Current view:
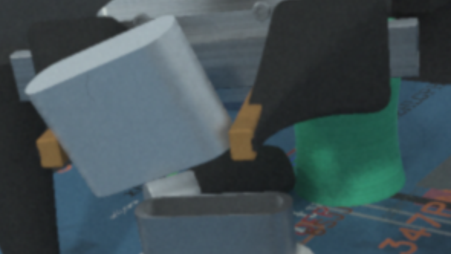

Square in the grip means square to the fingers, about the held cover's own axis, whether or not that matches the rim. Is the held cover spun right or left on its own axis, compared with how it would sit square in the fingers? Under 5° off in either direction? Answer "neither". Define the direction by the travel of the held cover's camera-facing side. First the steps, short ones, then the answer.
Across its bottom, its midline runs from (96, 186) to (236, 136)
Square in the fingers, that would run from (96, 185) to (236, 138)
So it's rolled about 2° right
So: neither
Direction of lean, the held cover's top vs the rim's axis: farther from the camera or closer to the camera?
closer
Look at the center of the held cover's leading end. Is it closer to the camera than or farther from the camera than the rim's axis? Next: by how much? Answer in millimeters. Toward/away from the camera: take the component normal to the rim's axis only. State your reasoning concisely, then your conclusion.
Bottom at (163, 162), rim at (212, 205)
Gap along the axis ≈ 6.1 mm
Pushed straight on, it lands at (167, 187)
Its miss has a component of 24.7 px farther from the camera
Scale that way ≈ 1.87 px/mm
Offset = 24.7 / 1.87 = 13.2 mm
So: farther, 13.2 mm
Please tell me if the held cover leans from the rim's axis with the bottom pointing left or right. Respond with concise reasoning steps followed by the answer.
Bottom at (163, 162)
20 mm back along its center line: (119, 90)
If it were straight, that would be at (149, 78)
The difference has a component of 31.4 px left
At about 4.62 px/mm, that's 31.4 / 4.62 = 6.8 mm
Its top leans asin(6.8 / 20) = 20° that way, so its bottom points right
So: right
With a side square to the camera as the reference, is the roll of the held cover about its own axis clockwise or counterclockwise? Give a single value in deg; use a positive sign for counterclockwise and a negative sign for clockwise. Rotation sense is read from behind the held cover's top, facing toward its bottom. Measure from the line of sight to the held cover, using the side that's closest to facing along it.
-28
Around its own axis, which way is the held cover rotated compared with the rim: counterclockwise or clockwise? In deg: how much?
clockwise, 1°
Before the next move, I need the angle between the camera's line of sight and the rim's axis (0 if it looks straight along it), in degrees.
65°
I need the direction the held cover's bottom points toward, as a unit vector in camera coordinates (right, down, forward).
[0.47, 0.75, 0.47]
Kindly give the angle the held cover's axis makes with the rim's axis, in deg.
20°
